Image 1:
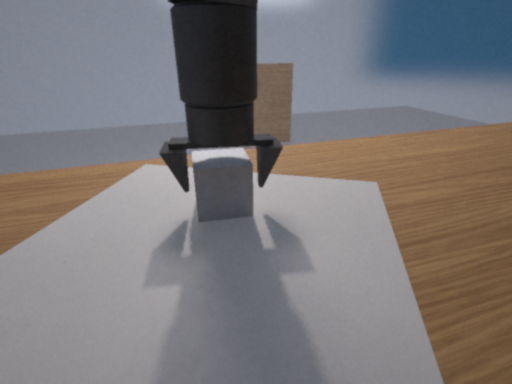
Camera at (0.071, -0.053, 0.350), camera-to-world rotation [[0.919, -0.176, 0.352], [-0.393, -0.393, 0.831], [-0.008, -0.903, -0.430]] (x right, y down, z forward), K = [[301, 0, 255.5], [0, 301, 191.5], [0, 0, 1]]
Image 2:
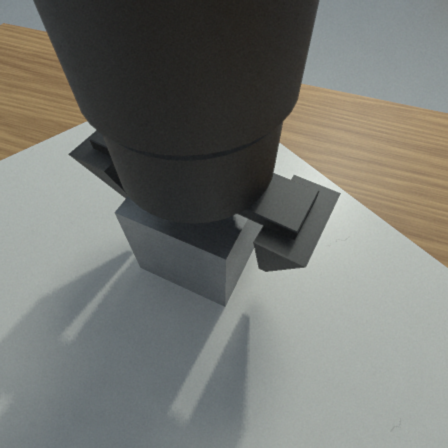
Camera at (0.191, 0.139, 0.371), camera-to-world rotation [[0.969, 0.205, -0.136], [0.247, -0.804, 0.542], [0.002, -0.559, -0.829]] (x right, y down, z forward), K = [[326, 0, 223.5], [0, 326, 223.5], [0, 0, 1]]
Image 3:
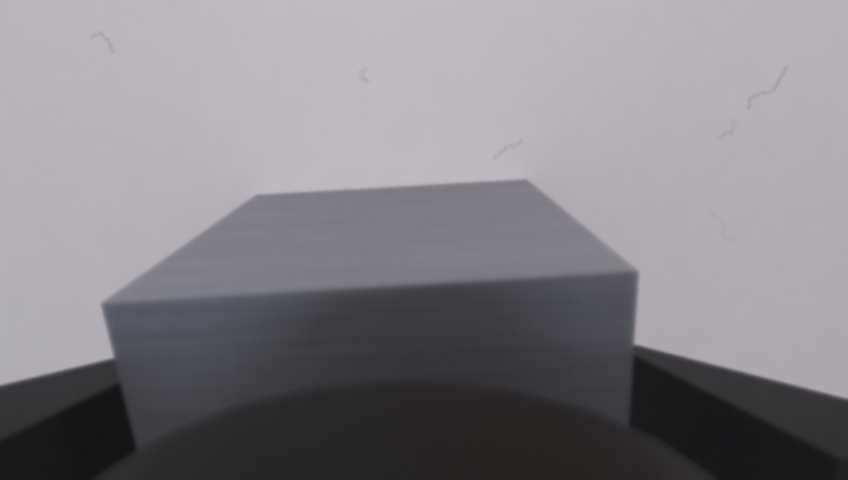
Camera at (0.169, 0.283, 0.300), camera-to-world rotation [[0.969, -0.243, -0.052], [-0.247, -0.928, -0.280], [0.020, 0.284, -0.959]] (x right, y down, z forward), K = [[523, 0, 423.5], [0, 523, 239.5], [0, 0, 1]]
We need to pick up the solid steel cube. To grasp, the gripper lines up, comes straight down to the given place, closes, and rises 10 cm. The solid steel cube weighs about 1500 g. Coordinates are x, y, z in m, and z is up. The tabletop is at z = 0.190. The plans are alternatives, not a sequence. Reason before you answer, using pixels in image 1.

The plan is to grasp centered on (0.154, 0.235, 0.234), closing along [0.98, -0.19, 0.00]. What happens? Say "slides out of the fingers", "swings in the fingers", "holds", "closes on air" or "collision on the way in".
Open fingertips: (186, 173) and (257, 167)
Their height above the table: 0.044 m
Way in: clear.
The fingers overlap it by 0.014 m from their tips.
Width at the pads: 0.057 m
Once gripped, the pads press on it head-on.
Weight: about 1500 g
Center of mass: (221, 183), 0.001 m horizontally from the middle of where it's gripped
The pads can hold that.
Answer: holds

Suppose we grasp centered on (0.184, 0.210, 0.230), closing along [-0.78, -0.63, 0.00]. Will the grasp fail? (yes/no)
Open fingertips: (238, 191) and (272, 165)
Their height above the table: 0.040 m
Way in: clear.
The fingers overlap it by 0.017 m from their tips.
They meet a corner or a slope.
That's too steep for friction to hold.
Answer: yes

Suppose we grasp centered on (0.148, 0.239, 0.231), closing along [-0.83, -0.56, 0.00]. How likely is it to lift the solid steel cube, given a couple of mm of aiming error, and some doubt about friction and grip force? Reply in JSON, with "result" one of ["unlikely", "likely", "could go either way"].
Open fingertips: (190, 184) and (236, 162)
Their height above the table: 0.041 m
Way in: a finger hits the solid steel cube at (235, 148).
Answer: {"result": "unlikely"}

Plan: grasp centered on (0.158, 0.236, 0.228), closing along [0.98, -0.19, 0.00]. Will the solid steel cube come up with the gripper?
Open fingertips: (190, 177) and (259, 171)
Their height above the table: 0.038 m
Way in: clear.
The fingers overlap it by 0.019 m from their tips.
Width at the pads: 0.057 m
Once gripped, the pads press on it head-on.
Weight: about 1500 g
Center of mass: (221, 183), 0.001 m horizontally from the middle of where it's gripped
The pads can hold that.
Answer: Yes

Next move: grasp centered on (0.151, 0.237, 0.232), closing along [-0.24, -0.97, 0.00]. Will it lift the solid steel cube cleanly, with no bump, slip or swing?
Open fingertips: (217, 160) and (221, 185)
Their height above the table: 0.042 m
Way in: clear.
The fingers overlap it by 0.016 m from their tips.
Width at the pads: 0.058 m
Once gripped, the pads press on it head-on.
Weight: about 1500 g
Center of mass: (221, 183), 0.002 m horizontally from the middle of where it's gripped
The pads can hold that.
Answer: Yes

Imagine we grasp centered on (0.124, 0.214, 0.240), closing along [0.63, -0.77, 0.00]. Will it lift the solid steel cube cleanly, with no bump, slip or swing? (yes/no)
Open fingertips: (167, 170) and (231, 183)
Their height above the table: 0.050 m
Way in: clear.
The fingers overlap it by 0.008 m from their tips.
They meet a corner or a slope.
That's too steep for friction to hold.
Answer: no

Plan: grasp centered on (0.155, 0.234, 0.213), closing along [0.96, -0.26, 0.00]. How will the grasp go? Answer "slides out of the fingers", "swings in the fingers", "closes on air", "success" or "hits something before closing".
Open fingertips: (189, 190) and (258, 186)
Their height above the table: 0.023 m
Way in: clear.
The fingers overlap it by 0.034 m from their tips.
Width at the pads: 0.059 m
Once gripped, the pads press on it head-on.
Weight: about 1500 g
Center of mass: (221, 183), 0.002 m horizontally from the middle of where it's gripped
The pads can hold that.
Answer: success
